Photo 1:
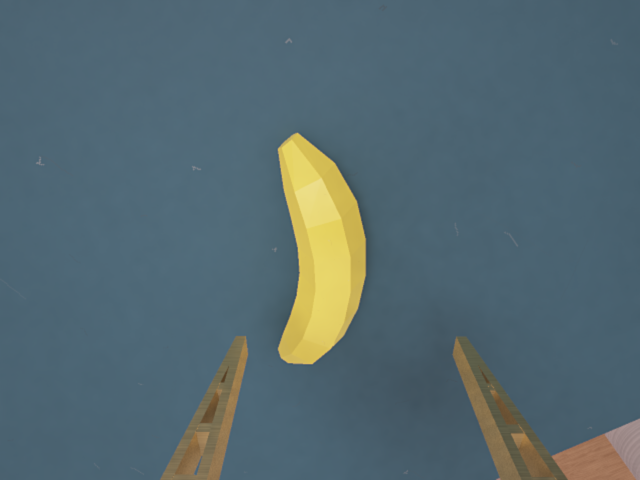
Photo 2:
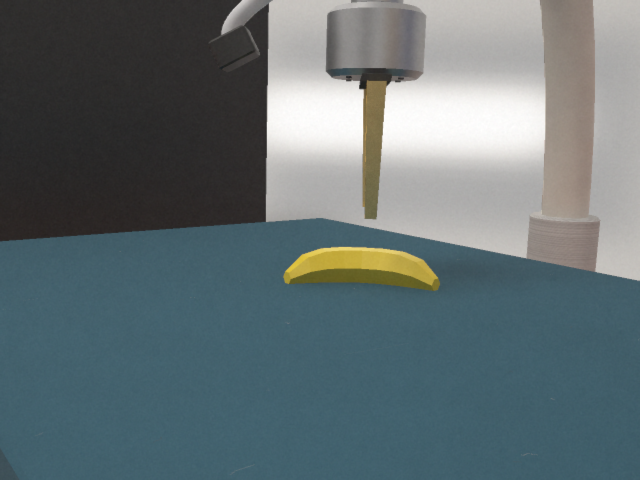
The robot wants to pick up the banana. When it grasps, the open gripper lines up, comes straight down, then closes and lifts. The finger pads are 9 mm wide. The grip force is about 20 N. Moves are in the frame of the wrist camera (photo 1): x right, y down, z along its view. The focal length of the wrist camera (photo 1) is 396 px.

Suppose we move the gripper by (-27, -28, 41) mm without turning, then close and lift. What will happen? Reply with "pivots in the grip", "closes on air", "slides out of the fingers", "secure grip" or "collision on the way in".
secure grip

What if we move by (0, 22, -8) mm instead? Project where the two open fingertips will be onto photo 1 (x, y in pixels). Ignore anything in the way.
(242, 411) and (461, 412)

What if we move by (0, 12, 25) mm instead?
(257, 357) and (435, 358)

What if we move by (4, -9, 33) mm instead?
(268, 308) and (439, 308)
